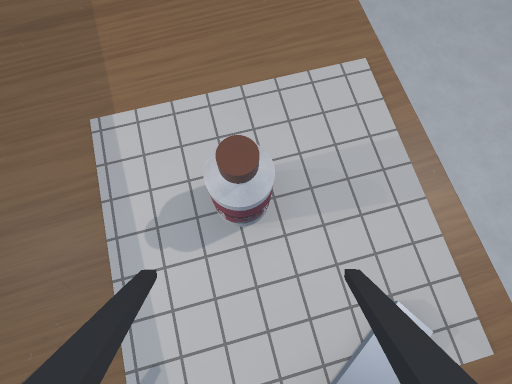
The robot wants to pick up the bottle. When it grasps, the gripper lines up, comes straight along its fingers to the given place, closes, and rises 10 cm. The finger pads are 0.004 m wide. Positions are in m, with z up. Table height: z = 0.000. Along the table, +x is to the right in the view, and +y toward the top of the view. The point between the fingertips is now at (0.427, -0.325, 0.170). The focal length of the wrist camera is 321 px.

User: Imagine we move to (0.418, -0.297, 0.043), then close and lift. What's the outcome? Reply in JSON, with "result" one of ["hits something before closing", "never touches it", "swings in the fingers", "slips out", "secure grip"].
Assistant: {"result": "never touches it"}

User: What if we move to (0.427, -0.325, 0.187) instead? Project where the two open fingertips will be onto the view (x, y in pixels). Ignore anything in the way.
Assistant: (142, 271) and (358, 270)

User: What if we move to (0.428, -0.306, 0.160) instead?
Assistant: (169, 229) and (337, 229)
